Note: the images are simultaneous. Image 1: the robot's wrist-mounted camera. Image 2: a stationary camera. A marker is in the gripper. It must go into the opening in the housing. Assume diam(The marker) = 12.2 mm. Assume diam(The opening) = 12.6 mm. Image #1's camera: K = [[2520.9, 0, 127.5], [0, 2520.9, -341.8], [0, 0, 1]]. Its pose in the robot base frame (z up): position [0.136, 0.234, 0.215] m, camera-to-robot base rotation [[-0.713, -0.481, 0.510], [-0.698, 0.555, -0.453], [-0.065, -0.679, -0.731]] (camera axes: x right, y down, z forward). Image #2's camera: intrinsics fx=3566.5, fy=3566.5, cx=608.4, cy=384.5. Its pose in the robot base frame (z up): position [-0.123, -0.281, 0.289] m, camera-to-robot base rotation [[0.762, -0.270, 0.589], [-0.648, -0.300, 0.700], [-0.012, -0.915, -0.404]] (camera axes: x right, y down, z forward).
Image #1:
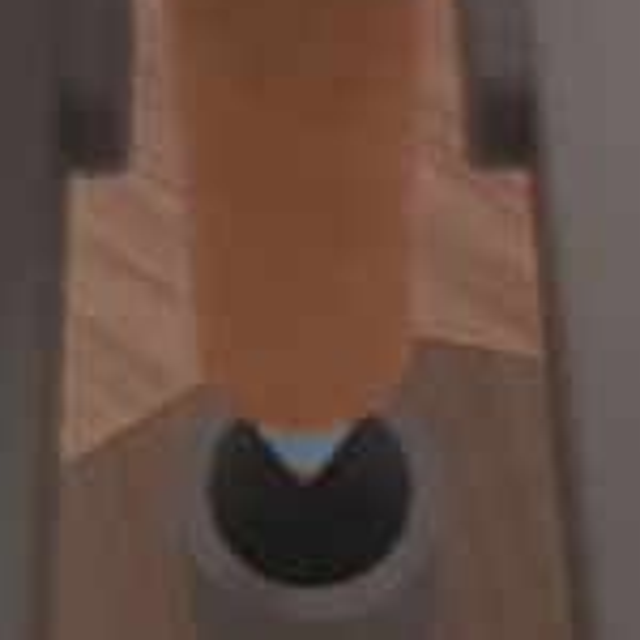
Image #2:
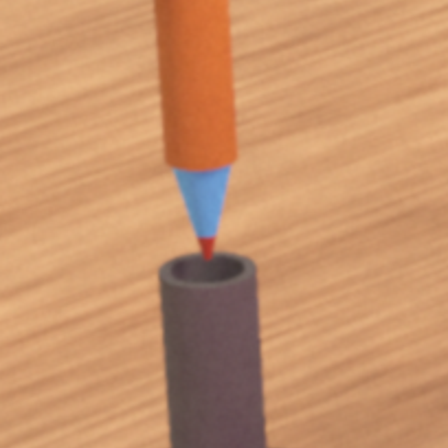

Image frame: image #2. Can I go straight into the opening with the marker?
Yes. It's lined up and straight, so guide it straight in.
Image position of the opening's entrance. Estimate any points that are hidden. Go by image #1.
[309, 486]
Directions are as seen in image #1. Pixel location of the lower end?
[305, 471]
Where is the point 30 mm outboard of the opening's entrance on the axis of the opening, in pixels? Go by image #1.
[302, 234]
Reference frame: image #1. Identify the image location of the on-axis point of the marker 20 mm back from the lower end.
[301, 309]
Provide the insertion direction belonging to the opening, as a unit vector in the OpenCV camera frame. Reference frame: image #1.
[0.06, 0.68, 0.73]
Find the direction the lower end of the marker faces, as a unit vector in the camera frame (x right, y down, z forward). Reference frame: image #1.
[0.06, 0.68, 0.73]
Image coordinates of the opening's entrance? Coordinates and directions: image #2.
[207, 269]
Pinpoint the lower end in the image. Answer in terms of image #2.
[207, 258]
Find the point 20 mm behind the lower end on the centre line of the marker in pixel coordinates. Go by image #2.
[200, 145]
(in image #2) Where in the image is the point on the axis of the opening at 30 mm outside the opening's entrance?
[196, 98]
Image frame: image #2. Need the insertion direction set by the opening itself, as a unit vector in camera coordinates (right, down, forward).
[0.01, 0.91, 0.40]
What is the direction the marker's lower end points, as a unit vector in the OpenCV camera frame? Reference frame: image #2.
[0.01, 0.91, 0.41]
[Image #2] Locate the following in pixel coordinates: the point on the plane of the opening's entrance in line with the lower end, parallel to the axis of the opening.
[208, 268]
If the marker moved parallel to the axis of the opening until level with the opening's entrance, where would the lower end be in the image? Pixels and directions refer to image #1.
[306, 485]
